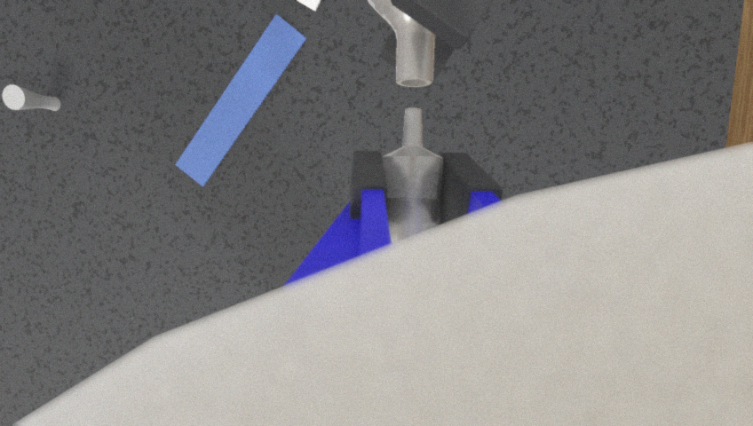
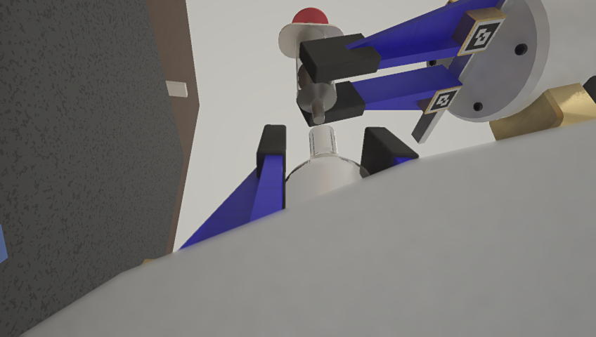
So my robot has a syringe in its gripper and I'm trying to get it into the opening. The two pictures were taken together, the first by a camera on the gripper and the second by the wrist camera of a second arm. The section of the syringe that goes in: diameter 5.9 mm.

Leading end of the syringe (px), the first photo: (413, 109)
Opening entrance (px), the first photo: (414, 82)
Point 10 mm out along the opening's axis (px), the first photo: (413, 119)
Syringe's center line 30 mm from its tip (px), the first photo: (410, 213)
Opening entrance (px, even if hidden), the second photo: (321, 133)
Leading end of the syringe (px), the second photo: (319, 120)
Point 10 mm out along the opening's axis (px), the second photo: (319, 115)
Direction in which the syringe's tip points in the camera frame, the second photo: [0.03, 0.81, -0.58]
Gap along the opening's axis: 7.1 mm
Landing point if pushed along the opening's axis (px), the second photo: (320, 133)
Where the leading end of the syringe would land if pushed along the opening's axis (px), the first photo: (414, 83)
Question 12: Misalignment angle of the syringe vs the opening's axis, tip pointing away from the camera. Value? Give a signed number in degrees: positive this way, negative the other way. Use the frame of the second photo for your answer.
0
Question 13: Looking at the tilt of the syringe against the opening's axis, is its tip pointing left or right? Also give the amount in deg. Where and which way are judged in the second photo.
0°
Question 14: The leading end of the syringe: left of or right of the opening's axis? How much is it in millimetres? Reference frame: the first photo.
Left, 0.1 mm
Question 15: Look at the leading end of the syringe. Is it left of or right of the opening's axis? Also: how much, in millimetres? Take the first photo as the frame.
Left, 0.1 mm
